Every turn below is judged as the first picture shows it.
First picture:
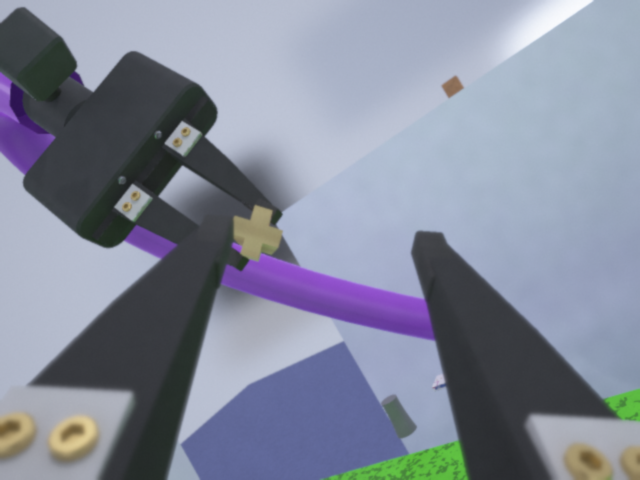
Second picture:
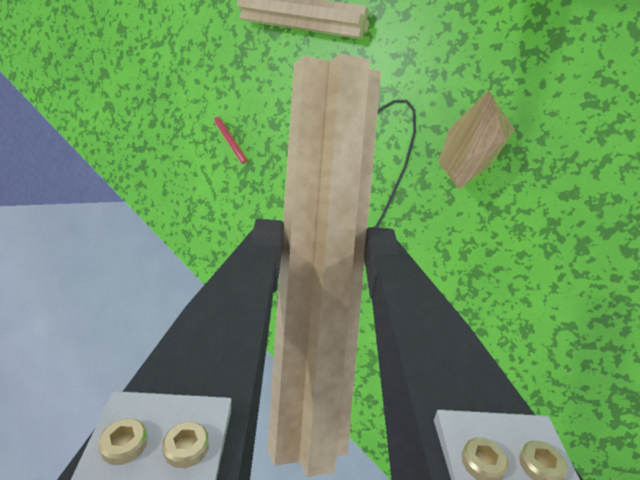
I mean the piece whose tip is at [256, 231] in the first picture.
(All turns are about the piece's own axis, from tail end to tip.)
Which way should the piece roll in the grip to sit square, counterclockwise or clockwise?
clockwise
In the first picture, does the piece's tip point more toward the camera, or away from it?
toward
